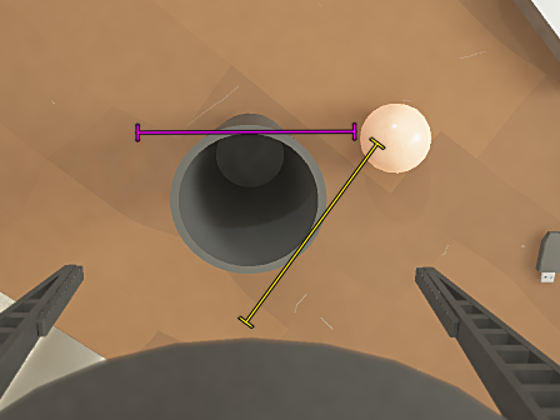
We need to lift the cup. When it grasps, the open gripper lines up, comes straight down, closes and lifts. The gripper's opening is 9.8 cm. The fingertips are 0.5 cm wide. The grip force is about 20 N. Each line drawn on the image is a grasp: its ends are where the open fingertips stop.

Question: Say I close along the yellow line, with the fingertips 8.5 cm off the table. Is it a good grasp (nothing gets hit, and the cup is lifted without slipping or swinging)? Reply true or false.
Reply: false
